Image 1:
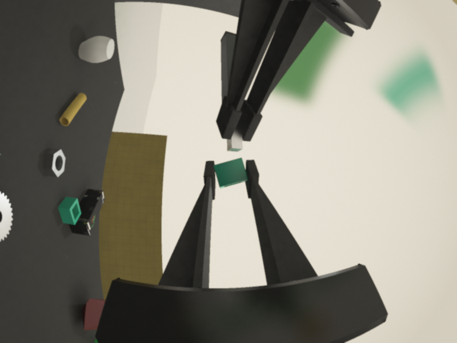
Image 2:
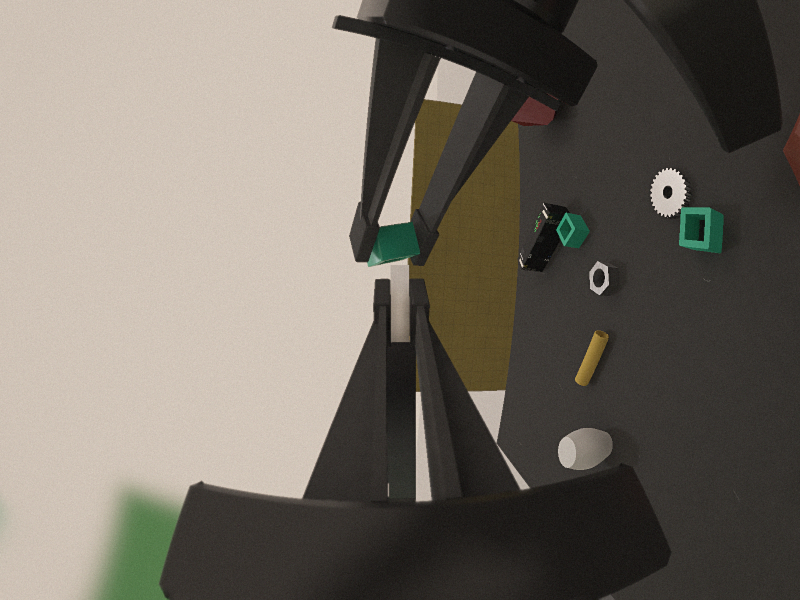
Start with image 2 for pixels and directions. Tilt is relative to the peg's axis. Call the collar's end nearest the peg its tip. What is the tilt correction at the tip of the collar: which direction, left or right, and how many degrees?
Left, 13°
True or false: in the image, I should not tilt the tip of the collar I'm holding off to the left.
False
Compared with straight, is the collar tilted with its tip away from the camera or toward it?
It's tilted with its tip away from the camera.
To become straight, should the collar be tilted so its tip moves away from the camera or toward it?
It should be tilted so its tip moves toward the camera.
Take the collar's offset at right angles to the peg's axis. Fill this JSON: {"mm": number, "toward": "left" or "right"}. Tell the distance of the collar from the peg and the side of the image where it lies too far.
{"mm": 3.1, "toward": "left"}
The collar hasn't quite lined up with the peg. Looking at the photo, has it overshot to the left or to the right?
It has overshot to the left.
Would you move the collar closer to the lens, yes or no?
Yes
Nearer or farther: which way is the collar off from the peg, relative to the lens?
Farther
